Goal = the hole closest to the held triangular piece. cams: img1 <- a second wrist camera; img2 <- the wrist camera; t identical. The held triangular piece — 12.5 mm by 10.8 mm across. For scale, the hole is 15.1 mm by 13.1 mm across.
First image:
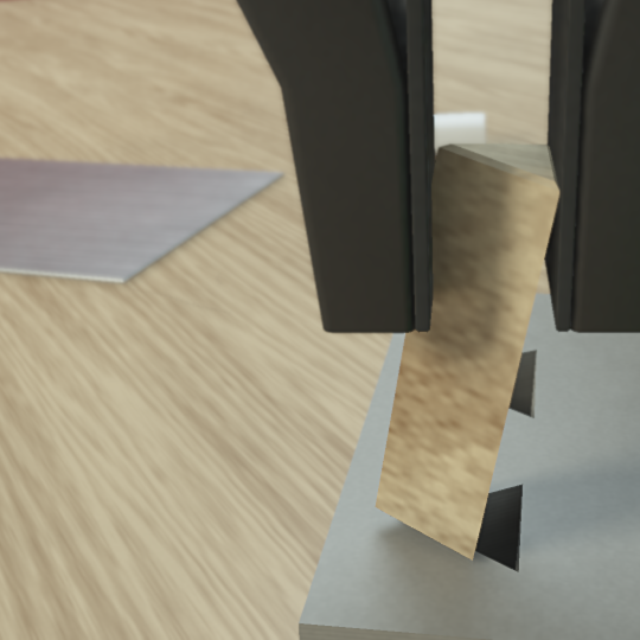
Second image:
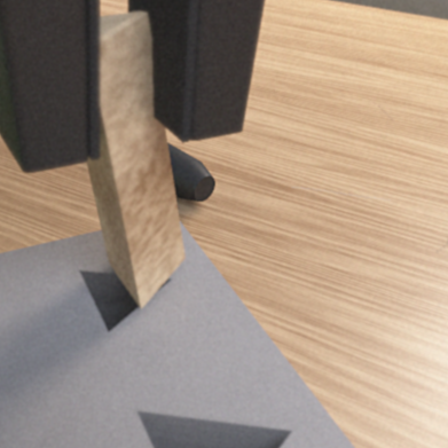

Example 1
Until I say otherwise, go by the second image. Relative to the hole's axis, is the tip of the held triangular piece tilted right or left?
Right
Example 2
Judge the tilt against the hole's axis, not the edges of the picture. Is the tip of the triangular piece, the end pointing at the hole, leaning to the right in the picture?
Yes
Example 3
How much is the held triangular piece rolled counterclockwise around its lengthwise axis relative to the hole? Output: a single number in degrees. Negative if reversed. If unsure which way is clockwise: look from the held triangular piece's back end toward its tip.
4
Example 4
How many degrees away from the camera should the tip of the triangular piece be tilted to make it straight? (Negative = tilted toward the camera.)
-2°
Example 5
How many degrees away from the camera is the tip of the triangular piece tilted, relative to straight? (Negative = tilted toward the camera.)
2°
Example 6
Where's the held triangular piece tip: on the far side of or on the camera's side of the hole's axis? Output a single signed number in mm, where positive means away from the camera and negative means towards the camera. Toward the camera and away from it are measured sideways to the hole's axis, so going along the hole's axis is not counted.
2.4
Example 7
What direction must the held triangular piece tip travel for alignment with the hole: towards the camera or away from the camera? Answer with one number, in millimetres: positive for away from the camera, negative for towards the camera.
-2.4
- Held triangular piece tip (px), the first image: [439, 519]
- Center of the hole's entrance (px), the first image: [481, 522]
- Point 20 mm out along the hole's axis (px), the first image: [491, 365]
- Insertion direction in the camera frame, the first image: [-0.06, 0.90, 0.42]
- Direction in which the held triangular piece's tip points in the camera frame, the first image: [-0.19, 0.88, 0.42]
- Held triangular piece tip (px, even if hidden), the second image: [145, 278]
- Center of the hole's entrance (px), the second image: [120, 292]
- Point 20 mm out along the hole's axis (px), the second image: [114, 180]
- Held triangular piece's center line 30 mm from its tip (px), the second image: [113, 110]
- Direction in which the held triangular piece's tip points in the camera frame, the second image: [0.16, 0.87, 0.46]
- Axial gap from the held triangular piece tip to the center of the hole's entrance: 0.6 mm
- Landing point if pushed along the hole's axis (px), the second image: [145, 281]
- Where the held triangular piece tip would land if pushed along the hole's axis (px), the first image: [439, 524]
